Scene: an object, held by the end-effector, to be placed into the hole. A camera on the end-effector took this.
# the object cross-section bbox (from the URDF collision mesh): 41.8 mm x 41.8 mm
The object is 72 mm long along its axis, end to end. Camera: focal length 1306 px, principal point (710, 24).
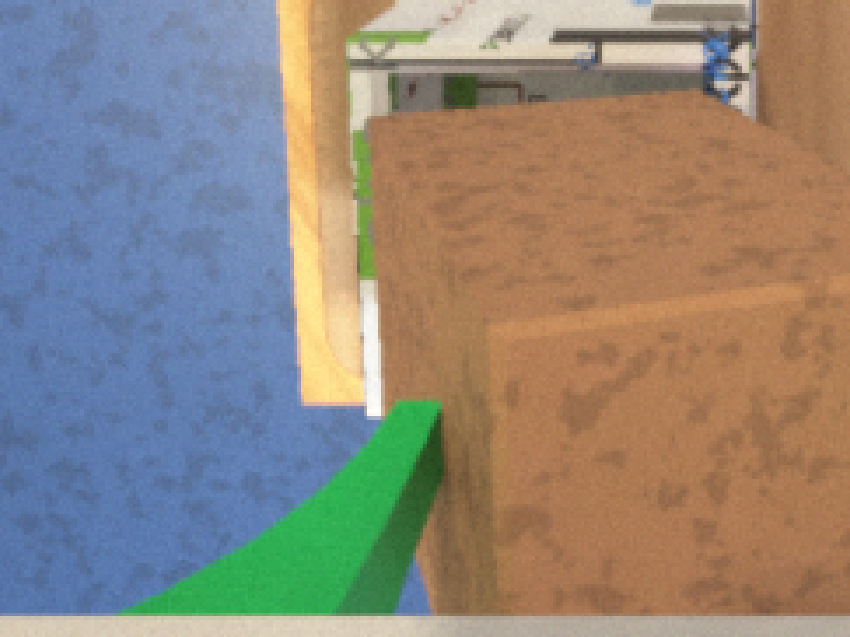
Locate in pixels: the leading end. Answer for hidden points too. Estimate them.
(542, 261)
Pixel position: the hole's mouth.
(552, 234)
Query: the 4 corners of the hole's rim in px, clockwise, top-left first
(384, 77), (713, 77), (713, 385), (398, 385)
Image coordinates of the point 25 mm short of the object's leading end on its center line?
(597, 331)
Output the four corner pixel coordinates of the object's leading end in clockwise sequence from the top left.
(375, 121), (688, 95), (690, 384), (389, 434)
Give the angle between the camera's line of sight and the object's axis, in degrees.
23
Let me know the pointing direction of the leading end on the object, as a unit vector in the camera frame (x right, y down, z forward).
[-0.36, -0.14, 0.92]
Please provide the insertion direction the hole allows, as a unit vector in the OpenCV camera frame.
[0.00, -0.18, 0.98]
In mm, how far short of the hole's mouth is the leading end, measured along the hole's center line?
10 mm
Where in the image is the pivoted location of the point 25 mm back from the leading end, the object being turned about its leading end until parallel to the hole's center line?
(513, 342)
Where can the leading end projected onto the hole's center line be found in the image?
(543, 259)
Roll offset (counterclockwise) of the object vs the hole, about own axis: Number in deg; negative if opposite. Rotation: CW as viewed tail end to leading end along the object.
0
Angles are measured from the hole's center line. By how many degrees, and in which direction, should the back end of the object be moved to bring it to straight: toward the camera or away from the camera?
9°, away from the camera
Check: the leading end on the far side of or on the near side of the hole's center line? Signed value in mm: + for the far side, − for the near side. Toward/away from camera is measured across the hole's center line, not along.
0
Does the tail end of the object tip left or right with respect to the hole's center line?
right
